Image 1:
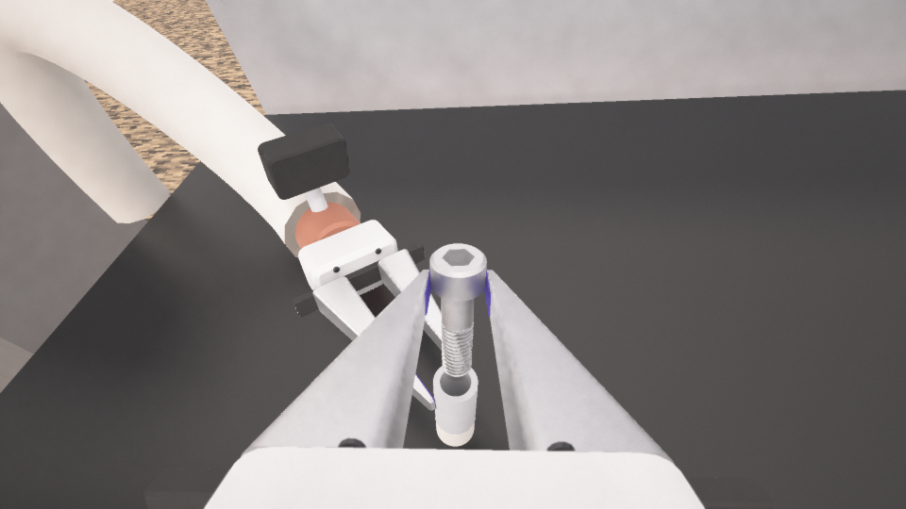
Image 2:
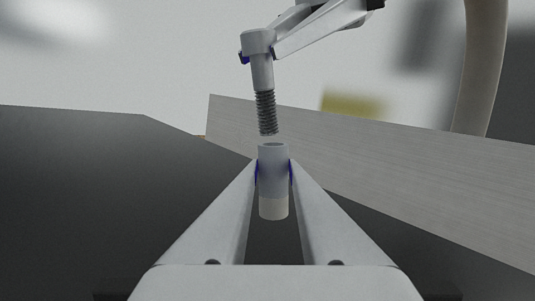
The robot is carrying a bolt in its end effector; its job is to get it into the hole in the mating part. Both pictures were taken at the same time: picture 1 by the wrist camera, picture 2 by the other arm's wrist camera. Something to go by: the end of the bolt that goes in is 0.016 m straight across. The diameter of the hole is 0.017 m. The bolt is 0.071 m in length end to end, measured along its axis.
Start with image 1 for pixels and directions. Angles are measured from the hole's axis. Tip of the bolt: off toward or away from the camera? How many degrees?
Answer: Toward, 9°

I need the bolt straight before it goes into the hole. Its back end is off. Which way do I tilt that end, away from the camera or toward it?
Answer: Toward the camera.

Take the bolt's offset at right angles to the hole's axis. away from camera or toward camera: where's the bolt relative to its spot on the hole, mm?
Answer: away from camera, 4.5 mm

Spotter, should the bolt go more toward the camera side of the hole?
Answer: Yes
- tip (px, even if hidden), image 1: (456, 365)
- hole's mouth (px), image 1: (455, 381)
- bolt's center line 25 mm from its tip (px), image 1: (457, 332)
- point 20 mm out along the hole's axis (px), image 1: (455, 362)
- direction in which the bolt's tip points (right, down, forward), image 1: [0.00, 0.82, 0.57]
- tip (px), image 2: (269, 133)
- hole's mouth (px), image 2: (273, 144)
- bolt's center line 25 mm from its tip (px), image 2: (265, 100)
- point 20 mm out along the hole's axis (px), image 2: (273, 118)
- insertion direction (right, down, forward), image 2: [0.01, 0.98, 0.20]
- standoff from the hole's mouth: 8.8 mm
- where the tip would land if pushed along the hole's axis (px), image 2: (269, 144)
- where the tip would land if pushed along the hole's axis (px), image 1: (456, 374)
